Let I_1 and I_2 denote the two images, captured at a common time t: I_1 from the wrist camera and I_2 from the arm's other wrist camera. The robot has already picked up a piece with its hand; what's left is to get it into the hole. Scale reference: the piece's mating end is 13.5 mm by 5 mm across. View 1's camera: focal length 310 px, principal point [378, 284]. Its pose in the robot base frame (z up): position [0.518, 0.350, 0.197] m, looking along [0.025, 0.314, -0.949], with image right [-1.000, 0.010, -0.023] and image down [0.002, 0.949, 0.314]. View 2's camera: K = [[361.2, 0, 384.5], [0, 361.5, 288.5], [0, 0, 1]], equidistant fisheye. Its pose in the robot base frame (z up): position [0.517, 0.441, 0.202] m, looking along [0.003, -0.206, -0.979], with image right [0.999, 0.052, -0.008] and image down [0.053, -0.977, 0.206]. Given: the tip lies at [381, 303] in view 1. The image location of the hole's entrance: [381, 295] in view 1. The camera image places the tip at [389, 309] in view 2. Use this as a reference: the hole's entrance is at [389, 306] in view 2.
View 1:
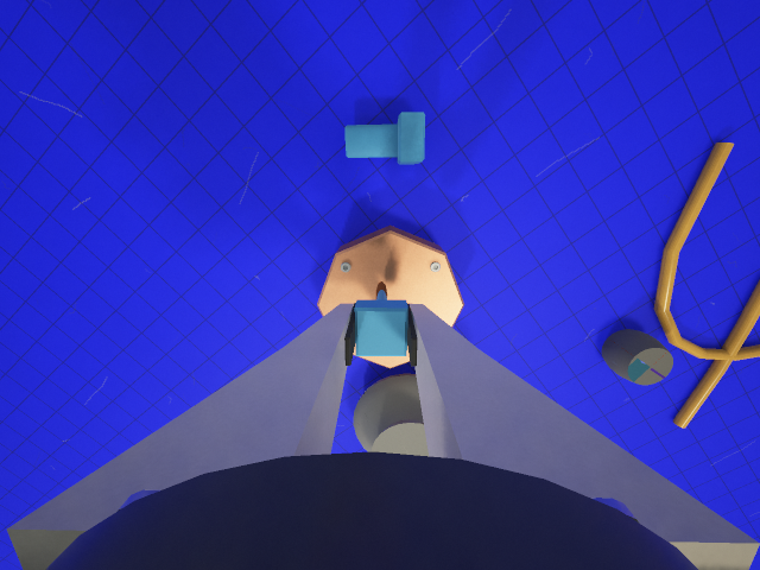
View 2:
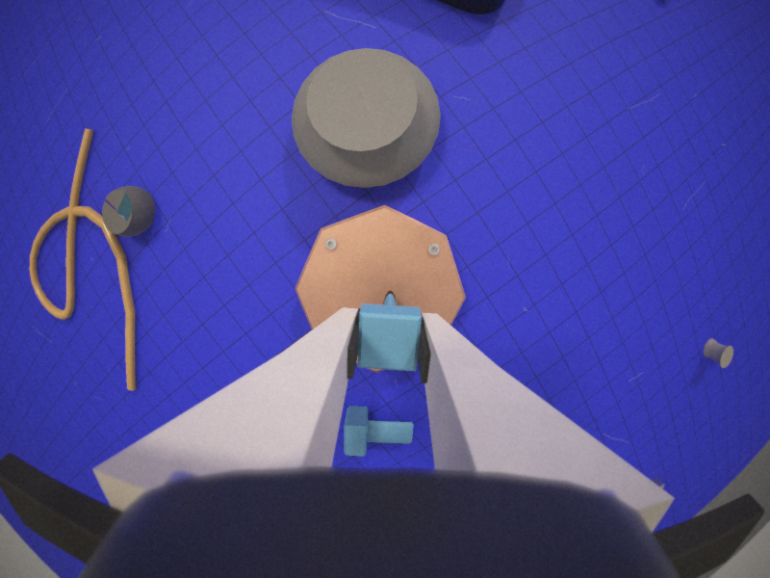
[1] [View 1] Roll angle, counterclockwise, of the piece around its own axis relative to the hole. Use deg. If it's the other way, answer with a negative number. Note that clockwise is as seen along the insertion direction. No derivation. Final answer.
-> -1
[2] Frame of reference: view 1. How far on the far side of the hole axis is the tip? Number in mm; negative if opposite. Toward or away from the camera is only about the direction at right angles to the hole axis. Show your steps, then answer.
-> View 1: tip at [381, 303], hole at [381, 295]
View 2: tip at [389, 309], hole at [389, 306]
Let g be the gap along the axis, d the offset away from view 1's camera, and s the offset to the right in view 1
s ≈ 0.2 mm
In view 1 it looks 3.7 mm out along the axis: 0.35 g + 0.94 d = 3.7
In view 2 it looks 1.0 mm out along the axis: 0.25 g - 0.96 d - 0.11 s = 1.0
Solving: g = 7.9 mm, d = 1.0 mm
So: 1.0
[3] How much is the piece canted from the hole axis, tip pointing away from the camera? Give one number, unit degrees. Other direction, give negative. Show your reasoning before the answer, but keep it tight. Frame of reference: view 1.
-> Tip at [381, 303]
30 mm back along its center line: [381, 328]
If it were straight, that would be at [380, 333]
The difference has a component of 4.1 px toward the camera
At about 2.43 px/mm, that's 4.1 / 2.43 = 1.7 mm
Its rear end leans asin(1.7 / 30) = 3° that way, so its tip points away from the camera
So: 3
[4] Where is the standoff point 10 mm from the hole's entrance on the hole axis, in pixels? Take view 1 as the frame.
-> [381, 302]
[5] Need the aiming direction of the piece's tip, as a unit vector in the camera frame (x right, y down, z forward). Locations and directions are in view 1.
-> [0.02, -0.26, 0.97]
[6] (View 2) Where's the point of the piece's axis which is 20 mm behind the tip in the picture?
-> [388, 327]
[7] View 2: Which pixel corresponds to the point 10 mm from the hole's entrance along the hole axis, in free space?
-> [389, 313]
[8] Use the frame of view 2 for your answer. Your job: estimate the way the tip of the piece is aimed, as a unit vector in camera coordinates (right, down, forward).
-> [0.02, -0.26, 0.97]
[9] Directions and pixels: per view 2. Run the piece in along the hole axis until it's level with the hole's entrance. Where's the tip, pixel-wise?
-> [389, 304]
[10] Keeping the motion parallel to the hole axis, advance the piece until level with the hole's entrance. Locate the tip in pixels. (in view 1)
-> [382, 297]
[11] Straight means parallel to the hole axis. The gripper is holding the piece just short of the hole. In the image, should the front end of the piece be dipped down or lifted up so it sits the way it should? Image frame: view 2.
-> down
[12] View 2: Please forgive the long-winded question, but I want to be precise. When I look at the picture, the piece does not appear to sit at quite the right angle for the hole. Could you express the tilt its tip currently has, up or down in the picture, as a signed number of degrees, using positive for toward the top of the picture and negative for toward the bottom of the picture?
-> +3°
